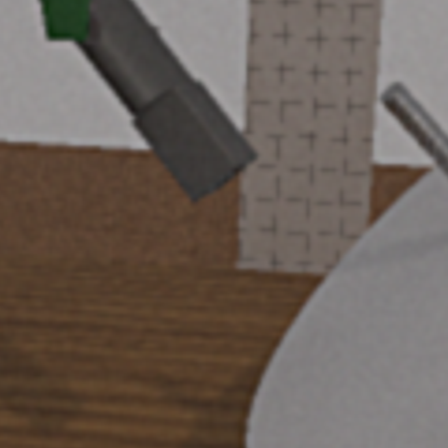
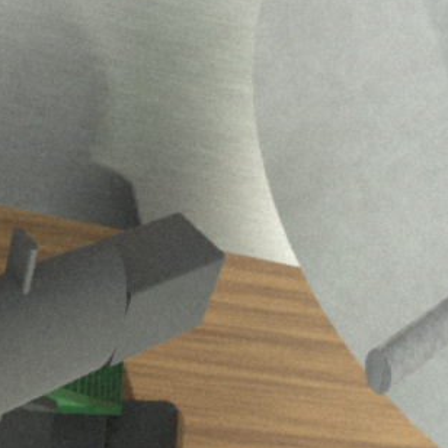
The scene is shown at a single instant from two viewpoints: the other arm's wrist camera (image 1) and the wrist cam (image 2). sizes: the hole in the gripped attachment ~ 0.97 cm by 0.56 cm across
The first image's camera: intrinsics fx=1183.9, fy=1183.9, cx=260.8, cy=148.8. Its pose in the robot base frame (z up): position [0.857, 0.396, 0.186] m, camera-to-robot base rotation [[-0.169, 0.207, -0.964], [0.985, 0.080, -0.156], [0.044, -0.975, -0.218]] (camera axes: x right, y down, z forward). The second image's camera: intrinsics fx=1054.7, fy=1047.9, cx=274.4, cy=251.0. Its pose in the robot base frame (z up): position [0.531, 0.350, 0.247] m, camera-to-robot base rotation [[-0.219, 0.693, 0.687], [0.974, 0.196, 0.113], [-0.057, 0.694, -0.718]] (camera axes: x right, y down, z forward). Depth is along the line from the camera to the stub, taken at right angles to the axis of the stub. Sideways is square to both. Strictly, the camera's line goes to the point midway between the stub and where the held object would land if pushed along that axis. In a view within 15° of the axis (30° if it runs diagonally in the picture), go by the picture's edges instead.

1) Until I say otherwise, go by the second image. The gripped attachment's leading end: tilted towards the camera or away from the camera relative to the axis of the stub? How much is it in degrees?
13 degrees away

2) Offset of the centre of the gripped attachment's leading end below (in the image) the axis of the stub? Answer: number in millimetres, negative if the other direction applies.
-28.0

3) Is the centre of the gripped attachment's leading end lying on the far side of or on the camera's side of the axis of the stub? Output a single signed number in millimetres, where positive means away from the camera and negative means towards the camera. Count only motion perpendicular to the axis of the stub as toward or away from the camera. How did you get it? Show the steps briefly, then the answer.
The second image: leading end at (190, 268), stub at (377, 372)
The first image: leading end at (227, 179), stub at (390, 91)
Let g be the gap along the axis, d the offset away from the second image's camera, and s the offset downward in the second image
s ≈ -28.0 mm
In the second image it looks 14.0 mm out along the axis: 0.86 g + 0.51 d + 0.06 s = 14.0
In the first image it looks 7.8 mm out along the axis: 0.98 g - 0.17 d - 0.12 s = 7.8
Solving: g = 7.6 mm, d = 17.9 mm
Answer: 17.9

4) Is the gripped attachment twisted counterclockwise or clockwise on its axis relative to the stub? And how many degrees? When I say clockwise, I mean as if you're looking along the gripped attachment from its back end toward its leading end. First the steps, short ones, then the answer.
Across its leading end, its midline runs from (166, 246) to (214, 291)
Matched to the stub, that would run from (165, 250) to (215, 288)
So it's rolled about 7° clockwise
Answer: 7 degrees clockwise
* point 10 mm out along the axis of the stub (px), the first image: (354, 51)
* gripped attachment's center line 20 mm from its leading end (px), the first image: (161, 94)
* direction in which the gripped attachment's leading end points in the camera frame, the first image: [0.61, 0.79, -0.06]
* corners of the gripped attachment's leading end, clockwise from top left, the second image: (178, 209), (227, 254), (201, 326), (155, 281)
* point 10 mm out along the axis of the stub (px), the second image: (327, 408)
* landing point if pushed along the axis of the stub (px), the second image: (228, 247)
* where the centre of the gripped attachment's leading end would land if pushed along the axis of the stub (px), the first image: (255, 209)
